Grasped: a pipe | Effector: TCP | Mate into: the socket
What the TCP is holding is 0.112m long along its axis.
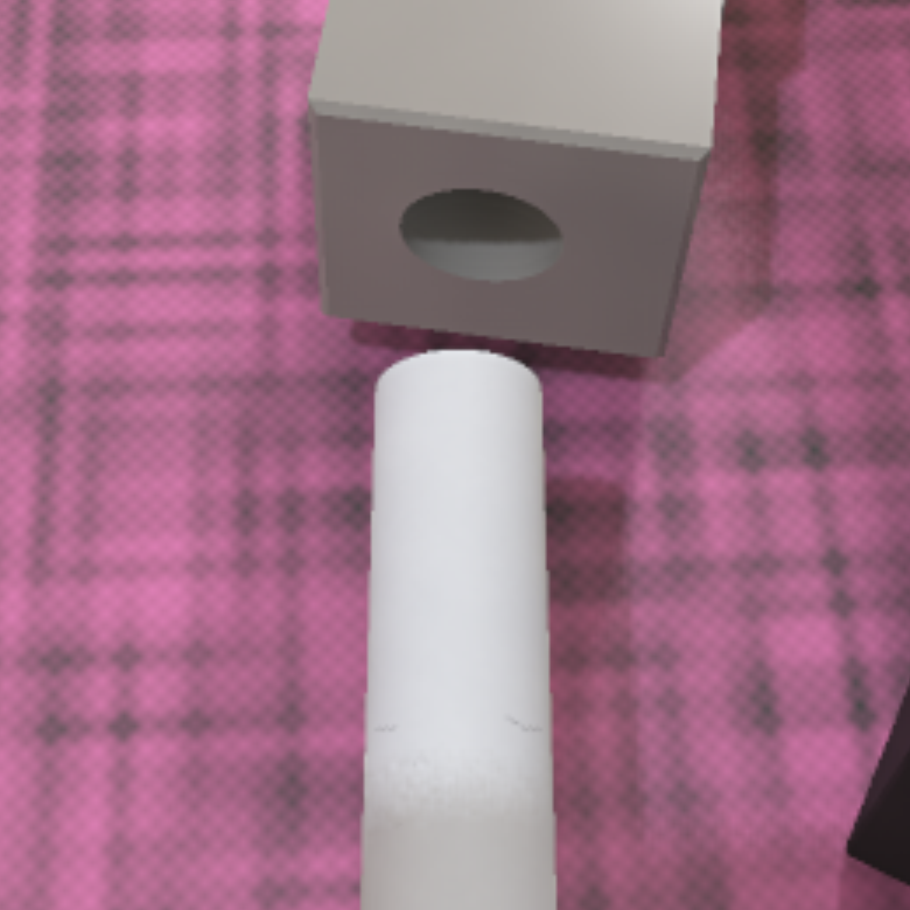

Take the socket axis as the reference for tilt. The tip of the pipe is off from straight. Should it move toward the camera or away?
toward
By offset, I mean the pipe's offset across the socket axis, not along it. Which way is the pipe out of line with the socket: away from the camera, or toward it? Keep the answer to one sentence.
It is out of line toward the camera.
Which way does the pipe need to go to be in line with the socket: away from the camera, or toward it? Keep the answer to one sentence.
It needs to go away from the camera.
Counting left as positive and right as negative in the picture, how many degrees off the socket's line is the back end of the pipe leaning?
-7.5°
